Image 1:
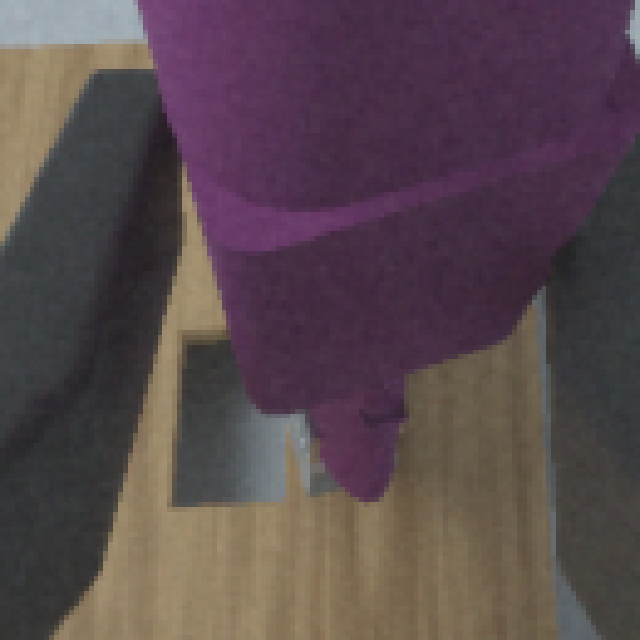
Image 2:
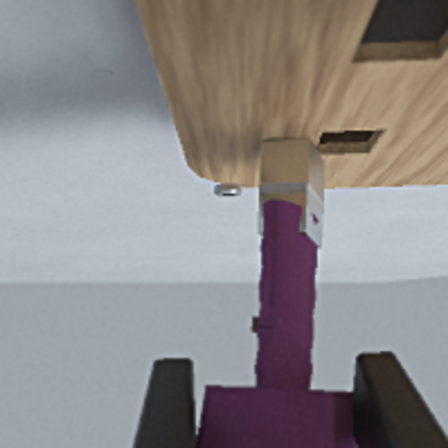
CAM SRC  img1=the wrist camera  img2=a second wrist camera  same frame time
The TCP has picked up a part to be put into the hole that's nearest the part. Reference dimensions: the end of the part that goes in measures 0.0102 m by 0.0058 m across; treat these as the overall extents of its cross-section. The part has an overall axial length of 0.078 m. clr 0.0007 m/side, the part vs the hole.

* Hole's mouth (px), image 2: (346, 143)
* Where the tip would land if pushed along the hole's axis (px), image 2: (295, 144)
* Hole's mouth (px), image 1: (231, 413)
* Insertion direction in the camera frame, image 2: [-0.03, -1.00, -0.06]
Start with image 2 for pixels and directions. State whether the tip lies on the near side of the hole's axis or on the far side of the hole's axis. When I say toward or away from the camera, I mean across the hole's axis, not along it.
Near side
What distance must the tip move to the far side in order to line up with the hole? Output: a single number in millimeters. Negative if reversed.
1
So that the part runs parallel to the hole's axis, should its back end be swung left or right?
Right
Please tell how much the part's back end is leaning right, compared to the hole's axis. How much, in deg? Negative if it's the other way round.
-4
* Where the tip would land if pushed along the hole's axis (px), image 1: (329, 415)
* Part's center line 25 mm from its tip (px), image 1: (339, 252)
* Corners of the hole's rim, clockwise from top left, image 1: (182, 331), (288, 326), (284, 500), (170, 506)
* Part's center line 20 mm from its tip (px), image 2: (287, 310)
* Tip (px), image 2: (295, 151)
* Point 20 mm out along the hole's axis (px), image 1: (203, 267)
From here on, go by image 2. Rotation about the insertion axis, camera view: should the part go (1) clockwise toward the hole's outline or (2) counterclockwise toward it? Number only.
1
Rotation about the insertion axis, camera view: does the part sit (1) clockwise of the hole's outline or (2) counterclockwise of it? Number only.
2
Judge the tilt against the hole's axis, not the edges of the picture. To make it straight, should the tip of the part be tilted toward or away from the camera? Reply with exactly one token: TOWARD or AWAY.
TOWARD
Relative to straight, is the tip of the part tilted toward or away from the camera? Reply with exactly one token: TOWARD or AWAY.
AWAY
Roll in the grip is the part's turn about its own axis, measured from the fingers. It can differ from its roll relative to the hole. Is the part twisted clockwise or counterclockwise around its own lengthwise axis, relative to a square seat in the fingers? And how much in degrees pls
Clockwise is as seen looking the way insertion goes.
20° counterclockwise
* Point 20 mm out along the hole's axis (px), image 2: (349, 303)
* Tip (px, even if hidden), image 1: (328, 410)
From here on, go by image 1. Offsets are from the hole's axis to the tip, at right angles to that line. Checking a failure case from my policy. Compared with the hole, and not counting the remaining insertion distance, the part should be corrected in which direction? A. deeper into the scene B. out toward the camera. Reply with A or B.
A
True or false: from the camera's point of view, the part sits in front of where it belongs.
True
